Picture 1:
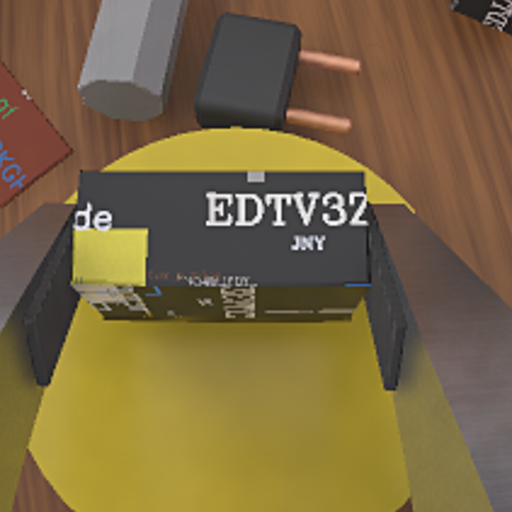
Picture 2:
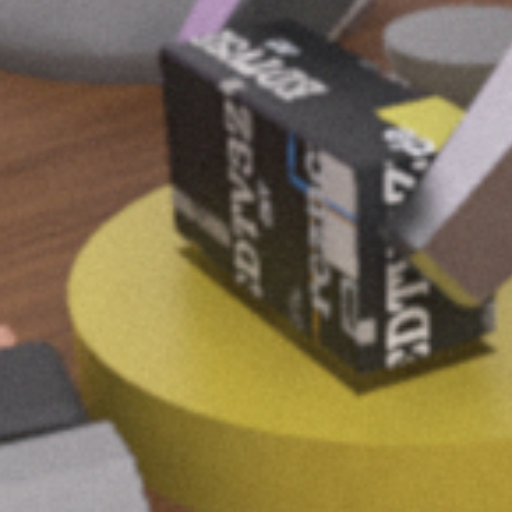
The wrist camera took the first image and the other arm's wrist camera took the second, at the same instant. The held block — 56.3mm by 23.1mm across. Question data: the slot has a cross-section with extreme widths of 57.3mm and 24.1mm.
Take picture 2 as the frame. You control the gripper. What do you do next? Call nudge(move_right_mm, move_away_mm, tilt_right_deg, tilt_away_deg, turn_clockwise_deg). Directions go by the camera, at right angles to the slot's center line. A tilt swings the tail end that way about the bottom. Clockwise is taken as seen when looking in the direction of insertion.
nudge(0.0, 0.2, 0, 0, 0)
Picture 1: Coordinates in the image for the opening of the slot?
[227, 271]
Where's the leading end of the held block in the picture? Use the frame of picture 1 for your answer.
[226, 268]
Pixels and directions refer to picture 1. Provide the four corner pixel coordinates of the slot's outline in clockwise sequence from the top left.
[109, 222], [347, 222], [351, 321], [103, 320]
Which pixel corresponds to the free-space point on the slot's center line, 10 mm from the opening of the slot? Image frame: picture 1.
[225, 260]
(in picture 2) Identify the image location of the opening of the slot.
[327, 297]
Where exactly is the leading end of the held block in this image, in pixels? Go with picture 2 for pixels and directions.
[326, 282]
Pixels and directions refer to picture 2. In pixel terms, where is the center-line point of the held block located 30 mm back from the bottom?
[319, 89]
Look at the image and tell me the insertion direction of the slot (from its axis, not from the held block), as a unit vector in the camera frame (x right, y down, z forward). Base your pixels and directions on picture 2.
[0.01, 0.81, 0.59]
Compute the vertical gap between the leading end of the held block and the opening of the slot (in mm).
2.6 mm
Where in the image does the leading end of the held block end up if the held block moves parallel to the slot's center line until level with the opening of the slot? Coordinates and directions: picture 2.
[327, 298]
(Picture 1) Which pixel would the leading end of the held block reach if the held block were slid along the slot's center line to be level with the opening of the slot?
[226, 271]
